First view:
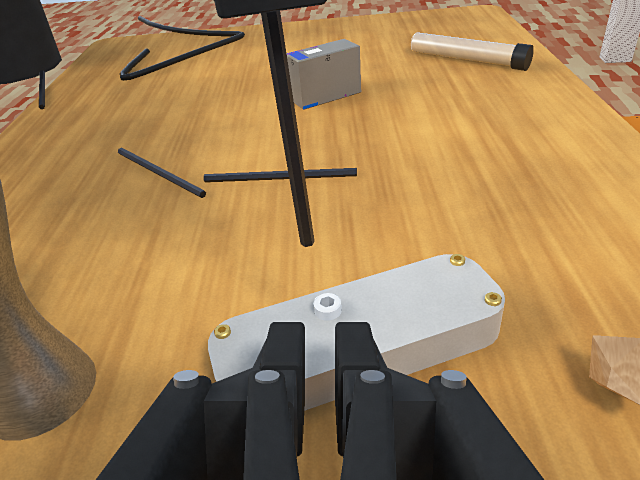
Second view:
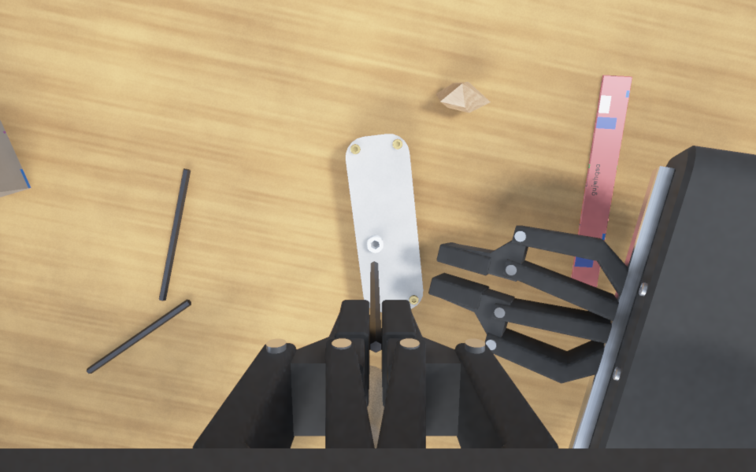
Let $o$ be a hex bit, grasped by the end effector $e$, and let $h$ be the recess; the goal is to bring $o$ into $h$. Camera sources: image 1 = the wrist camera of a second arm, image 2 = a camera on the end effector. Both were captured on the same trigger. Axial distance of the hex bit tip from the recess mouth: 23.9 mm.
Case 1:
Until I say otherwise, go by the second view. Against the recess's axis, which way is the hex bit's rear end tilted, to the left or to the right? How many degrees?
Right, 0.5°
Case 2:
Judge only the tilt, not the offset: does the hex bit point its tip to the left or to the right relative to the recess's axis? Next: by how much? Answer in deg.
Left, 0.5°
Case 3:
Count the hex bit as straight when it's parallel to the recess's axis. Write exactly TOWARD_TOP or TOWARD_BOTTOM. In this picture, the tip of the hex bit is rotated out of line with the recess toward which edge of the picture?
TOWARD_TOP
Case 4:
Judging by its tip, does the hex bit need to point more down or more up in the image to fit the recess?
down
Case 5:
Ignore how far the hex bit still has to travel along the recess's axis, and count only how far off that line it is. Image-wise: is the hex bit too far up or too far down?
Too far down
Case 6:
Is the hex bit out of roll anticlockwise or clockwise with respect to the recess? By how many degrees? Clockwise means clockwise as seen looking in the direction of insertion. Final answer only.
Clockwise, 6.7°
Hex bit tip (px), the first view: [307, 243]
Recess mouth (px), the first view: [327, 301]
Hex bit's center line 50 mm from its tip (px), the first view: [280, 72]
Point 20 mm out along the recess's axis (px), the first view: [322, 251]
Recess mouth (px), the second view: [375, 244]
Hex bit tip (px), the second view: [374, 265]
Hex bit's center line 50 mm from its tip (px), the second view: [375, 310]
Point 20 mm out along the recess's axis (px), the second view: [375, 254]
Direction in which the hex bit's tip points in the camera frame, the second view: [-0.01, -0.24, 0.97]
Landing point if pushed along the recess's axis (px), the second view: [374, 252]
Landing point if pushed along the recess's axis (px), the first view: [314, 303]
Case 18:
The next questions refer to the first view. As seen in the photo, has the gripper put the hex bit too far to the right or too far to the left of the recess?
It has put it too far to the left.
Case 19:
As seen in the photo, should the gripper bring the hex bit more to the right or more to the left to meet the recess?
It should bring it more to the right.
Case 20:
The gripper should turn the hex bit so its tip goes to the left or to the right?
So the tip goes to the left.
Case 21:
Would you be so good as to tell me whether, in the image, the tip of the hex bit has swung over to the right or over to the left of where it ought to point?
It has swung 1.9° over to the right.
